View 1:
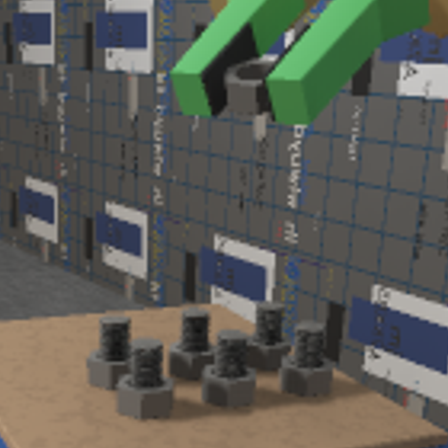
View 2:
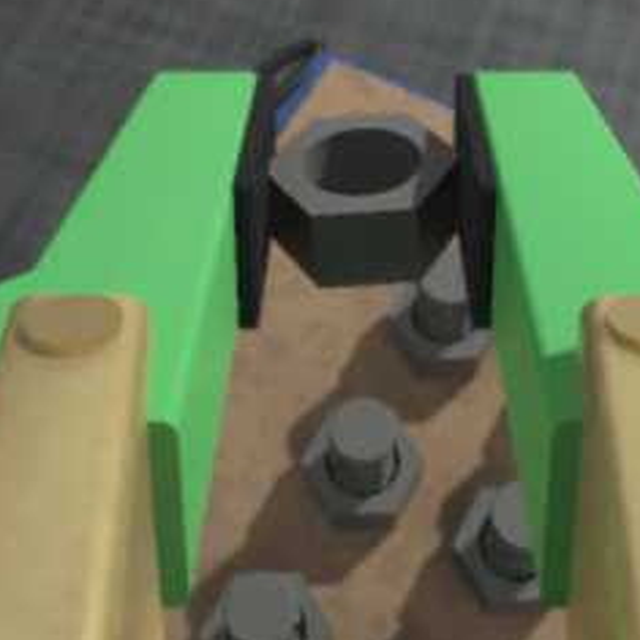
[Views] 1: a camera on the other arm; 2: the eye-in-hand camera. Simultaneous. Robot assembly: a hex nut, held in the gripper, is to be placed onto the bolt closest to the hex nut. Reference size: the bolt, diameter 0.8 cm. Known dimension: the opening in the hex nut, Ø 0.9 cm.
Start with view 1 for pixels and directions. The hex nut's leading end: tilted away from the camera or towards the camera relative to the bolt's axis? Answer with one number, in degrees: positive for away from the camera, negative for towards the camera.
+21

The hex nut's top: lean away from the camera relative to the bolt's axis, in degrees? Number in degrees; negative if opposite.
-21

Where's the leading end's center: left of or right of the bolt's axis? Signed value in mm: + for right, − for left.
+2

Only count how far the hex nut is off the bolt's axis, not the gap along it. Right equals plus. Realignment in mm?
-2 mm

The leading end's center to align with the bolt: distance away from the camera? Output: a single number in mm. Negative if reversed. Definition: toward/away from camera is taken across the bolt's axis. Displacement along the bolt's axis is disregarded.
-5

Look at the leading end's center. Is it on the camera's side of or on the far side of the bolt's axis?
far side
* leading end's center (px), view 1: (257, 101)
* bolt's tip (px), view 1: (232, 333)
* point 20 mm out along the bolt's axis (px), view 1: (237, 251)
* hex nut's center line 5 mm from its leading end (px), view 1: (256, 79)
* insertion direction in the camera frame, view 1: [-0.04, 0.92, 0.38]
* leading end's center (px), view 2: (367, 234)
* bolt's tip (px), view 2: (362, 428)
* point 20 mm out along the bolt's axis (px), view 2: (362, 353)
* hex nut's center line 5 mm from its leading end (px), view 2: (363, 180)
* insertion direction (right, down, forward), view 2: [0.00, 0.58, 0.82]
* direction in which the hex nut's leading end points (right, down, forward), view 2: [0.07, 0.85, 0.53]
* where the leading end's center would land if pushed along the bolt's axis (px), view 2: (366, 474)
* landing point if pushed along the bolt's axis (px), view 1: (242, 328)
